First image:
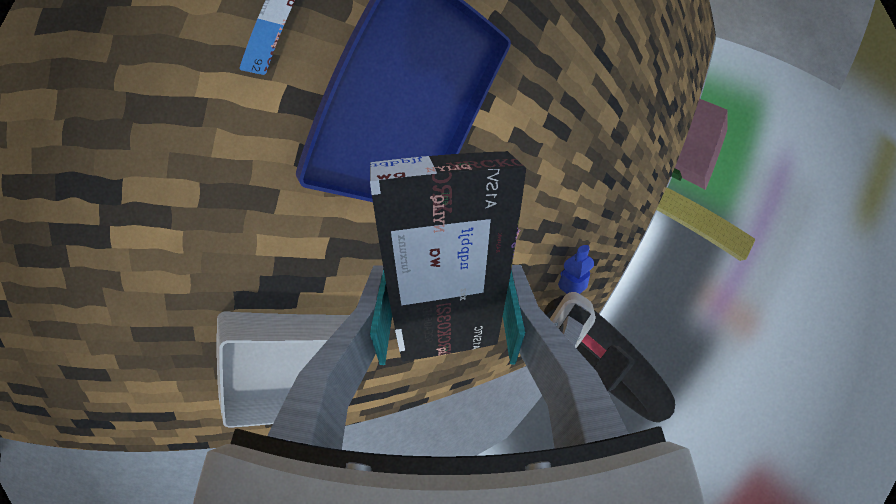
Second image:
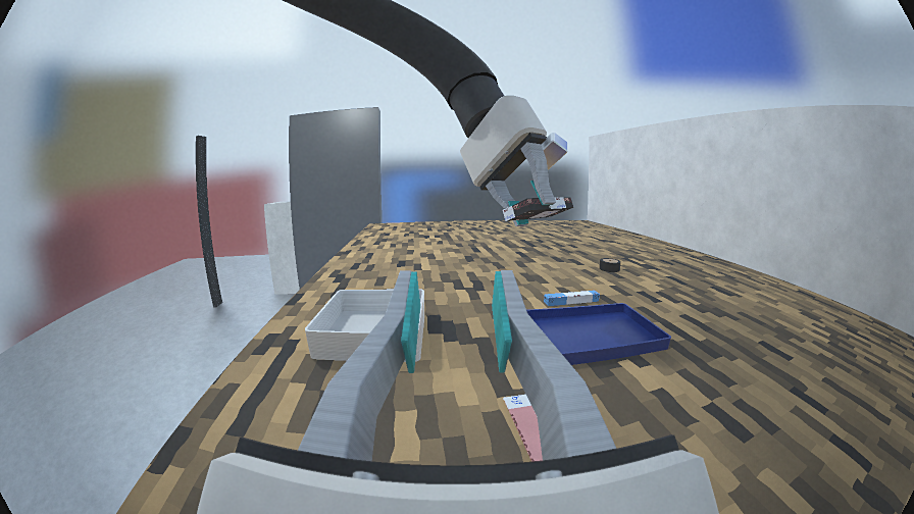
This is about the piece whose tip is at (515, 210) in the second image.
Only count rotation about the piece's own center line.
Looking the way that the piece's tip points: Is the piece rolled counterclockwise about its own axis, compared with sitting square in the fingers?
Yes

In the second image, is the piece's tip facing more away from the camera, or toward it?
Toward

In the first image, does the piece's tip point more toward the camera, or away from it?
Away

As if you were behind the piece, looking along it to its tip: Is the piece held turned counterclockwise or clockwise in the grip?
Counterclockwise

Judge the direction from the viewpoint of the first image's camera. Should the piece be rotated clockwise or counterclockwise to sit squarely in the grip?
Clockwise

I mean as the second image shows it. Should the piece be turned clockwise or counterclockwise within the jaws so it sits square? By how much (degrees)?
12 deg counterclockwise
